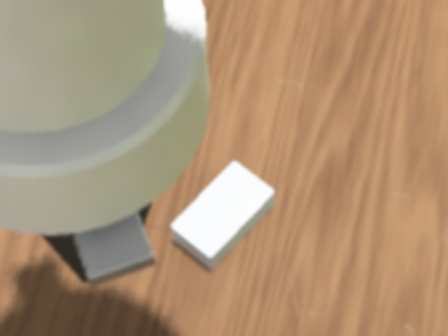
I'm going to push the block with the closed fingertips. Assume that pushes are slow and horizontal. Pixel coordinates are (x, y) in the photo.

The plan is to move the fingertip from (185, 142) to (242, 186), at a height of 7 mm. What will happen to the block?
It slides, and turns clockwise by about 35° (seen from above).
